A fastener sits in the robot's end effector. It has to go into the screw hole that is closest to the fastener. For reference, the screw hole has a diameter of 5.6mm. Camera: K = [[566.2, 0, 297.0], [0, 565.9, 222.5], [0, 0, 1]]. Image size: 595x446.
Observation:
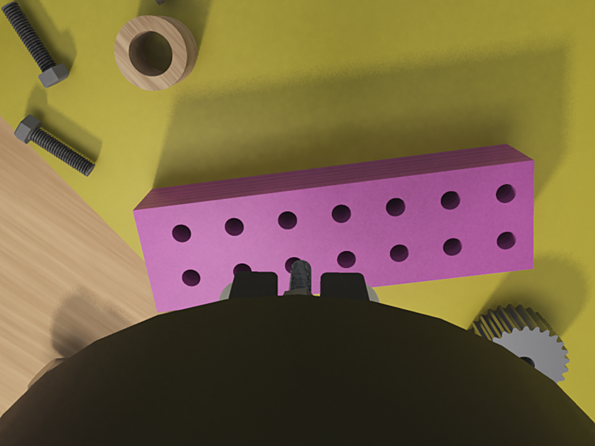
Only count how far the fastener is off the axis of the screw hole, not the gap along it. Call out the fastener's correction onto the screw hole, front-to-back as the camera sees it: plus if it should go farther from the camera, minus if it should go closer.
-1.4 mm

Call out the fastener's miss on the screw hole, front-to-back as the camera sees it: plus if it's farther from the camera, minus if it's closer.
+1.4 mm

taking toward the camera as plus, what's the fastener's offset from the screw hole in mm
-1.4 mm

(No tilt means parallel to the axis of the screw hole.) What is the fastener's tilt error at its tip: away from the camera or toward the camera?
The tip is off by 2° away from the camera.

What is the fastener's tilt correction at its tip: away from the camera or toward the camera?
The tip needs 2° toward the camera.

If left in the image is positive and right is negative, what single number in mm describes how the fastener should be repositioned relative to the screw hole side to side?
+4.0 mm
